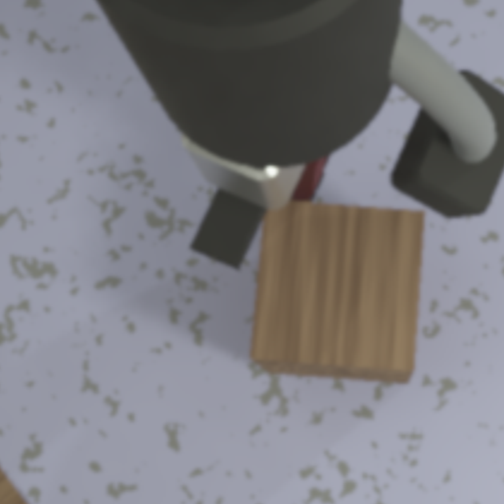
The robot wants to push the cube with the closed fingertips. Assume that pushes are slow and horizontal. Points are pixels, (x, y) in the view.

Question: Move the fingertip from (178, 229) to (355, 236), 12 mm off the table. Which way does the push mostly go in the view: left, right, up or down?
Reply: right

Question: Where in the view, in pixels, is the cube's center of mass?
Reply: (341, 298)

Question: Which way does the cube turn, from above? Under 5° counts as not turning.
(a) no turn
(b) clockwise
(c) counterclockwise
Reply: b
